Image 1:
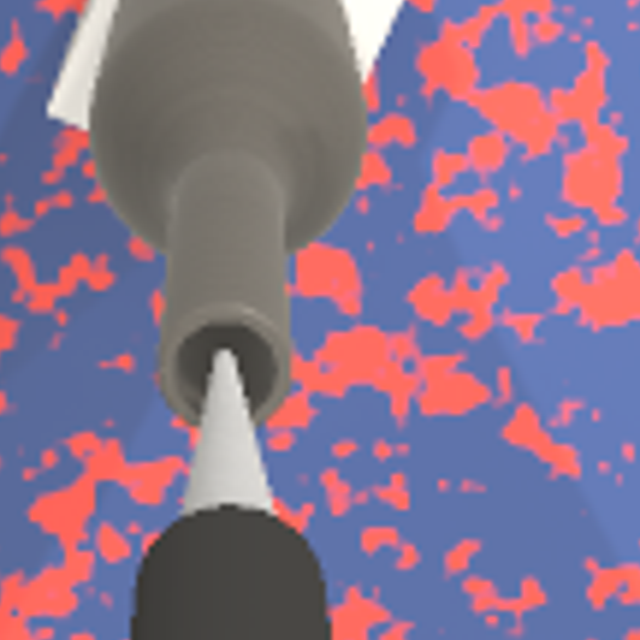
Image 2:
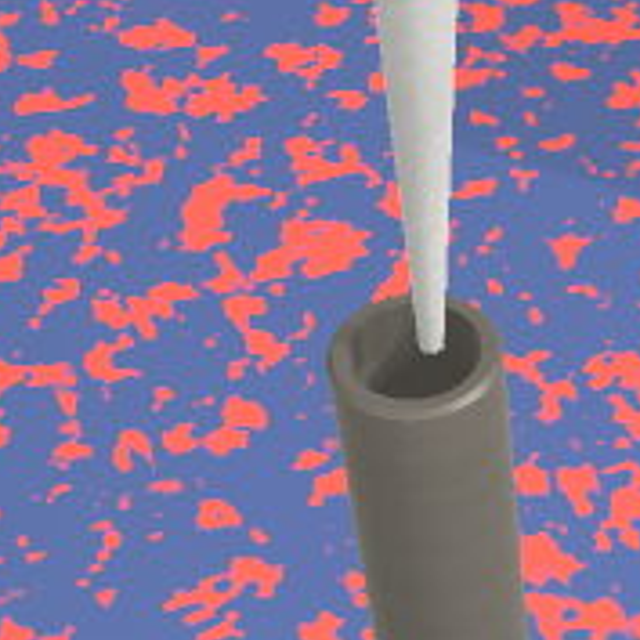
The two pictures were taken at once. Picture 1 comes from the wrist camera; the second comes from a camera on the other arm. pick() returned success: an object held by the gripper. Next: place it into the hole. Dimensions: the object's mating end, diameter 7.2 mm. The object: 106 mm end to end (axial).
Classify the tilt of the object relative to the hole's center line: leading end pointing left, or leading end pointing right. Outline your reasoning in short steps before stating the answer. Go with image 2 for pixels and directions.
Leading end at [431, 344]
20 mm back along its center line: [418, 75]
If it were straight, that would be at [398, 76]
The difference has a component of 20.2 px right
At about 19.27 px/mm, that's 20.2 / 19.27 = 1.0 mm
Its back end leans asin(1.0 / 20) = 3° that way, so its leading end points left
Answer: Left

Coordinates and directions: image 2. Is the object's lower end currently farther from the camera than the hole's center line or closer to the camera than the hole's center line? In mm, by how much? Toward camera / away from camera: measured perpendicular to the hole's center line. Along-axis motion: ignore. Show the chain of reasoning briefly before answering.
Image 2: leading end at [431, 344], hole at [414, 350]
Image 1: leading end at [224, 359], hole at [225, 371]
Let g be the gap along the axis, d the offset away from image 2's camera, and s the offset to the right in image 2
s ≈ 1.0 mm
In image 2 it looks 0.2 mm out along the axis: 0.7 g + 0.71 d = 0.2
In image 1 it looks -0.1 mm across the axis (right is positive): -1.0 d + 0.09 s = -0.1
Solving: g = 0.1 mm, d = 0.2 mm
Answer: Farther, 0.2 mm

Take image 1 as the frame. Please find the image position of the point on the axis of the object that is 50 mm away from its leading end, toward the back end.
[229, 581]

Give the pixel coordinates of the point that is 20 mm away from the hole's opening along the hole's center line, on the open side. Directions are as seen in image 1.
[223, 461]

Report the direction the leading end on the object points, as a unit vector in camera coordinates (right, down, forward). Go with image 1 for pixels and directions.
[-0.01, -0.17, 0.99]

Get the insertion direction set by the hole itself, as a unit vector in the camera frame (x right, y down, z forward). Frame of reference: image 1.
[0.00, -0.22, 0.98]

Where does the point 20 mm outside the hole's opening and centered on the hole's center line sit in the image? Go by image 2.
[379, 82]

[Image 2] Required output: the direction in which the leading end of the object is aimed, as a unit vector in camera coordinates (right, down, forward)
[-0.06, 0.64, 0.77]

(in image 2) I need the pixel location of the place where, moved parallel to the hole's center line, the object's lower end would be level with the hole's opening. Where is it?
[431, 346]

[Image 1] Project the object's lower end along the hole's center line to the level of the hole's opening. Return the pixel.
[224, 358]
